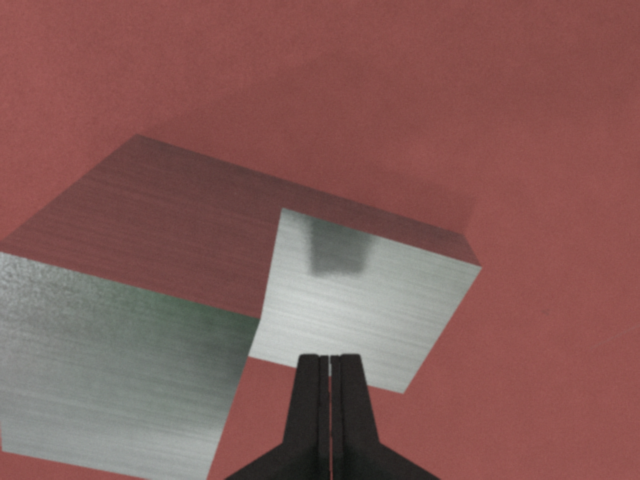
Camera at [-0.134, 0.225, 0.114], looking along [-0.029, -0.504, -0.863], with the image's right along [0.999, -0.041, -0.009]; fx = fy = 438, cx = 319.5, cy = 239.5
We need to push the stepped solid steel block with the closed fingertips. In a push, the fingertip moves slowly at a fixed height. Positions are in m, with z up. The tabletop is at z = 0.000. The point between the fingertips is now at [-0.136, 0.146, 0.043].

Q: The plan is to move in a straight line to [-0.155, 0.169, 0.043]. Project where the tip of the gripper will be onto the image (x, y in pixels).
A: [233, 301]

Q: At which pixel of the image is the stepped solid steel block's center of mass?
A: [225, 294]

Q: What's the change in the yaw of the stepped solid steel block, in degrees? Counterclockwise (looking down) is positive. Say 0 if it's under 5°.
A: 20

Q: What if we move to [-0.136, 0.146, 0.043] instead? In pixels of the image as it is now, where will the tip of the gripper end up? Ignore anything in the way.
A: [325, 378]

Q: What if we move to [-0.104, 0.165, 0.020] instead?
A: [453, 251]
